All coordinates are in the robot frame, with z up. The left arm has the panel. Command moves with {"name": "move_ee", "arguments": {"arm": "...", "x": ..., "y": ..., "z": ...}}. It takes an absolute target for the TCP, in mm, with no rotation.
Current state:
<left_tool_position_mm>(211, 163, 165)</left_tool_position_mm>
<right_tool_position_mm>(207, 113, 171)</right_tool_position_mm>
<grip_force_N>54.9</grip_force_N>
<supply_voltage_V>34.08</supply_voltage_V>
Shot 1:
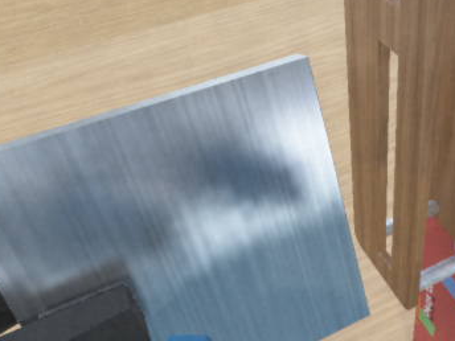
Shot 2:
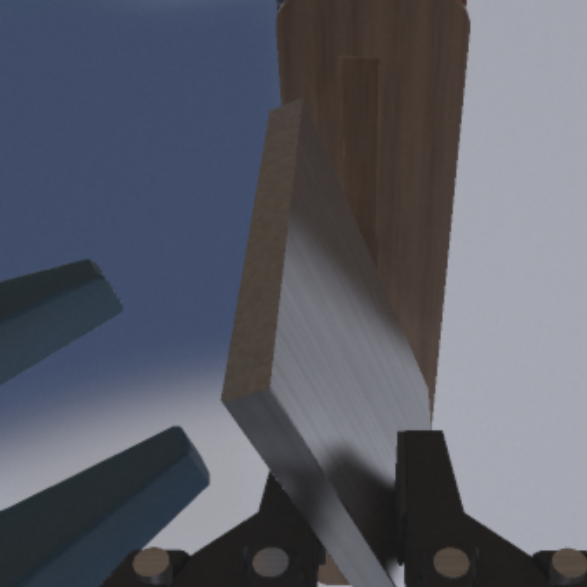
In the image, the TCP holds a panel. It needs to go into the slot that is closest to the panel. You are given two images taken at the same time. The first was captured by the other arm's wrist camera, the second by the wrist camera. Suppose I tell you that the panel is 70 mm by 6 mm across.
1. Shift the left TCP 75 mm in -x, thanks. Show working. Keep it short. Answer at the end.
Now at (211, 163, 165)
Move by (-75, 0, 0)
x: 211 - 75 = 136
y: 163 + 0 = 163
z: 165 + 0 = 165
So: {"name": "move_ee", "arguments": {"arm": "left", "x": 136, "y": 163, "z": 165}}
